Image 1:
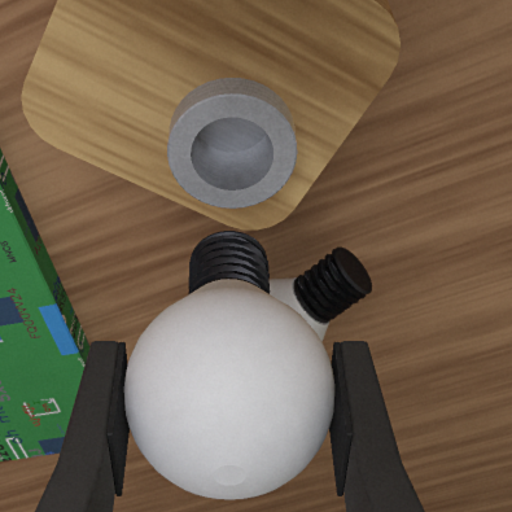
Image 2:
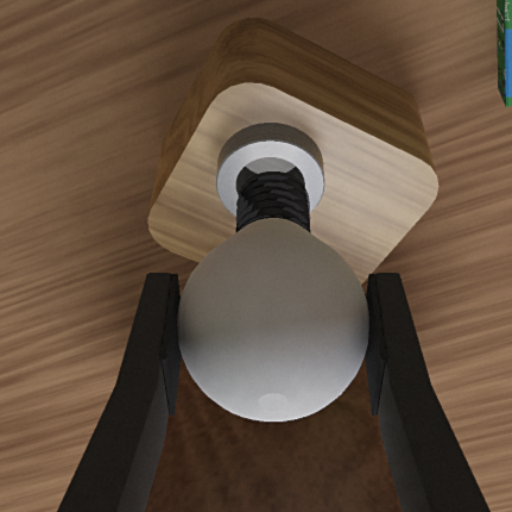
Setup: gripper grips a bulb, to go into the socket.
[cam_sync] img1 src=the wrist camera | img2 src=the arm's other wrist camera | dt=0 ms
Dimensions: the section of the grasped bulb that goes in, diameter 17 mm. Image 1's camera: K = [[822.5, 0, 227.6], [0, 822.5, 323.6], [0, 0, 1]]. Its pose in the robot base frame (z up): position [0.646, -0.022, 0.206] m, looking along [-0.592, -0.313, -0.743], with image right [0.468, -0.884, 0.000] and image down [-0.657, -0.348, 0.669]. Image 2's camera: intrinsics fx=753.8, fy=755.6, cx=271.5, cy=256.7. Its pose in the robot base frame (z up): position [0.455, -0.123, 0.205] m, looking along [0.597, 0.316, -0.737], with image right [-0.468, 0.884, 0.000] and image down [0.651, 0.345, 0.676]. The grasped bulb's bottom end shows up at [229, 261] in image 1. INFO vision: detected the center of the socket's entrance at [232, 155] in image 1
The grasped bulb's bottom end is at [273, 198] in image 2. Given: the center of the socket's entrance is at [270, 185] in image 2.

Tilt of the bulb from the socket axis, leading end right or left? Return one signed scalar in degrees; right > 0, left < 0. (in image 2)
0

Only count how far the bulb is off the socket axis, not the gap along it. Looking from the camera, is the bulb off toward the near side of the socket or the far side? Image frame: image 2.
Near side
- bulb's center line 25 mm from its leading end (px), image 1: [229, 340]
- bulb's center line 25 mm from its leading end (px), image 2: [273, 274]
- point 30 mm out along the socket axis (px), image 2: [270, 263]
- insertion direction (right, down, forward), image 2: [0.00, -0.68, 0.74]
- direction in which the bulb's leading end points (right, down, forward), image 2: [0.00, -0.69, 0.73]
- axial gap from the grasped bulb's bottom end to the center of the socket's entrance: 21.8 mm
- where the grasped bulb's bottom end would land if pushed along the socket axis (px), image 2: [273, 145]
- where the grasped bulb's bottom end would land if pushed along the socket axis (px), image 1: [229, 203]
